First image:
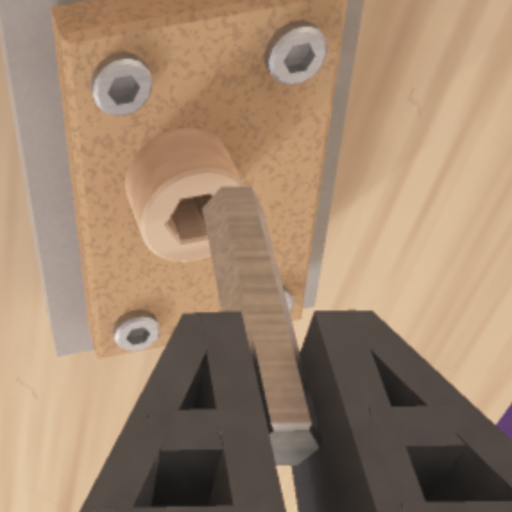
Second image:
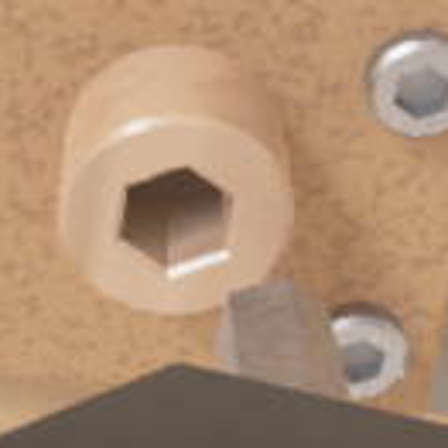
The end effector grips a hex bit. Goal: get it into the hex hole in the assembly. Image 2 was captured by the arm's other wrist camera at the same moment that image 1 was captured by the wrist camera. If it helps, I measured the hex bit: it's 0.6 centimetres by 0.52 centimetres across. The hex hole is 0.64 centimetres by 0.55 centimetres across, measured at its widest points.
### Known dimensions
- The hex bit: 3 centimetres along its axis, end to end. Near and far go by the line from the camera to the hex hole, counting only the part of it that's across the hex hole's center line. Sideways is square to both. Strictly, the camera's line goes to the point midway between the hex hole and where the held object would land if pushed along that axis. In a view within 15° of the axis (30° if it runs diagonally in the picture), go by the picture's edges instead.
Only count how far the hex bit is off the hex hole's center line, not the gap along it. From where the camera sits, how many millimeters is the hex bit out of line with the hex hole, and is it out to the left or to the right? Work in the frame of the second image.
4 mm, to the right
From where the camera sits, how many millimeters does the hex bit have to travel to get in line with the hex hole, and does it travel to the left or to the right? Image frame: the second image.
4 mm, to the left
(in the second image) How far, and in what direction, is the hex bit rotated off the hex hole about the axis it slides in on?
5 degrees clockwise
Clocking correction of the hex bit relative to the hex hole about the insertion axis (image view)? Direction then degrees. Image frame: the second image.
CCW 5 deg
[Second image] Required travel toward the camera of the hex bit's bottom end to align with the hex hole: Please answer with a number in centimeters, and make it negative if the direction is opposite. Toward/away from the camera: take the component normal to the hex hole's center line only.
0.3
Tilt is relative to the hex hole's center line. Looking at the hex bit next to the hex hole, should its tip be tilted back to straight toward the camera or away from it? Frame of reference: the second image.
Its tip should be tilted back toward the camera.
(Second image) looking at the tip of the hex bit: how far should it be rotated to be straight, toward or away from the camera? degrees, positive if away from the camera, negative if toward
-9°
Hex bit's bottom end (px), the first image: [232, 206]
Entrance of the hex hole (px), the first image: [196, 219]
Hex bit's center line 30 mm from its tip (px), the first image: [285, 444]
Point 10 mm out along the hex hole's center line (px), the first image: [222, 278]
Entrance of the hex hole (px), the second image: [177, 221]
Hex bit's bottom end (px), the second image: [271, 326]
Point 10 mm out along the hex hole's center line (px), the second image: [179, 339]
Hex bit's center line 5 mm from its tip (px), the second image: [279, 376]
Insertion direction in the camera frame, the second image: [-0.07, -0.44, 0.89]
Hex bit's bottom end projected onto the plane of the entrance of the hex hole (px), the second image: [264, 266]
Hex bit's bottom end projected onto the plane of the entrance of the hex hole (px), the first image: [217, 176]
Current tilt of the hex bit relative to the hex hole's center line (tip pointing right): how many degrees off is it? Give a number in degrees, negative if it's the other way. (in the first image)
9
